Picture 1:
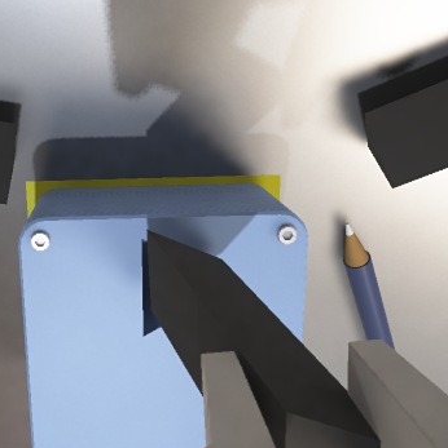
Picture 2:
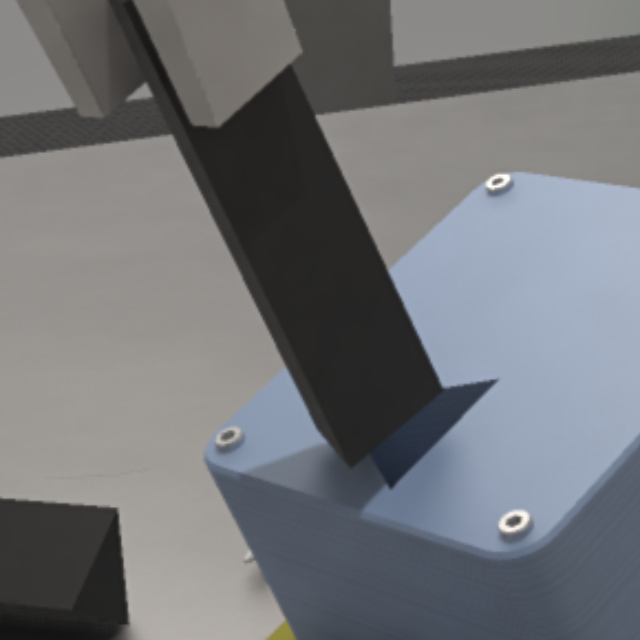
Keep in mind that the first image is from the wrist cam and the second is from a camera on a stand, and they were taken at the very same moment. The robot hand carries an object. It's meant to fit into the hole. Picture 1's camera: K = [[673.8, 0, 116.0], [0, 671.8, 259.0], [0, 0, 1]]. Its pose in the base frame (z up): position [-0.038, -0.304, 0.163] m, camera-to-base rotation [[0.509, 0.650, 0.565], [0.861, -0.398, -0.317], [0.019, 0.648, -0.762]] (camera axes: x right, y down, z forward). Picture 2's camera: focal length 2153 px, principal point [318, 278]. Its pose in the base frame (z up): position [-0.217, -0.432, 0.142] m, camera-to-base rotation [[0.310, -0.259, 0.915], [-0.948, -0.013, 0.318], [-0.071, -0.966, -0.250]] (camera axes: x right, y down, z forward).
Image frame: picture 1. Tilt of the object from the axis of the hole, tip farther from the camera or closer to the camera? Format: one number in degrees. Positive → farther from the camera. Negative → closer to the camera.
-10
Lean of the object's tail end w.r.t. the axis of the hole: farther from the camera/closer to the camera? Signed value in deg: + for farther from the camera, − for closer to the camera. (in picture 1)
10
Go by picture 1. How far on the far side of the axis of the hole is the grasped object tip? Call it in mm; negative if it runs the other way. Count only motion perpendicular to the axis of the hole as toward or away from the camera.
-6.5
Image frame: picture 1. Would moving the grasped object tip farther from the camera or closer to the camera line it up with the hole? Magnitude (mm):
farther, 6.5 mm
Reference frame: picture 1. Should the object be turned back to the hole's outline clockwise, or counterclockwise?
clockwise
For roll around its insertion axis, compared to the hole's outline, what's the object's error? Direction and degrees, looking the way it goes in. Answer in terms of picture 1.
Counterclockwise 3°
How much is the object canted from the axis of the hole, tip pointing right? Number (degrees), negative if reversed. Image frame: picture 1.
-10
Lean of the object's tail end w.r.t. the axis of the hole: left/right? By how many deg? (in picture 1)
right, 10°
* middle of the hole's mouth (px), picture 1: [172, 287]
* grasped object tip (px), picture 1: [173, 266]
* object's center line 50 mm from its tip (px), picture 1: [262, 384]
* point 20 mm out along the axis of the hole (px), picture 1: [180, 318]
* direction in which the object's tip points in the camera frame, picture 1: [-0.22, -0.38, 0.90]
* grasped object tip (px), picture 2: [370, 429]
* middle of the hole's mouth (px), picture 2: [410, 423]
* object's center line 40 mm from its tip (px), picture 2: [250, 180]
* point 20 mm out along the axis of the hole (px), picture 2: [361, 314]
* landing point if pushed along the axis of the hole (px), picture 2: [381, 453]
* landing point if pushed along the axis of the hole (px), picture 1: [171, 261]
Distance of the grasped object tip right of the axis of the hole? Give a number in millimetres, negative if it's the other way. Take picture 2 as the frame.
-5.5
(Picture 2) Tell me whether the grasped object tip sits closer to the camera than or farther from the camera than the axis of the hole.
closer
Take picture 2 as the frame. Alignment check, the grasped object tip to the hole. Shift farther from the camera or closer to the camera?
farther
